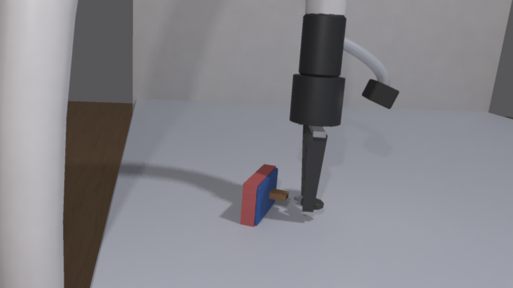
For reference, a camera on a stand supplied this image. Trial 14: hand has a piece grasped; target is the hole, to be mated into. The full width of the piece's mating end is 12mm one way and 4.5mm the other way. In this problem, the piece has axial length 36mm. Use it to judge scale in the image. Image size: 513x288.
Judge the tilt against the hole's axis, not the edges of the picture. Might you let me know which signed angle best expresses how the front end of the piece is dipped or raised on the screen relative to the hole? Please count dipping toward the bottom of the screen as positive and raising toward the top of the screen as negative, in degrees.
-9°
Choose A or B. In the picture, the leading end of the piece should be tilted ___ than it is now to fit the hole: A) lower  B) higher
A
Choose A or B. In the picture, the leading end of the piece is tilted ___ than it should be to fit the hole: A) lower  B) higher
B
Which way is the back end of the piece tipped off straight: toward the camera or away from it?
The back end is tipped toward the camera.
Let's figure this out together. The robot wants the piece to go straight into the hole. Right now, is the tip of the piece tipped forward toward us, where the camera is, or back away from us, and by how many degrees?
Back away from us, 20 degrees.
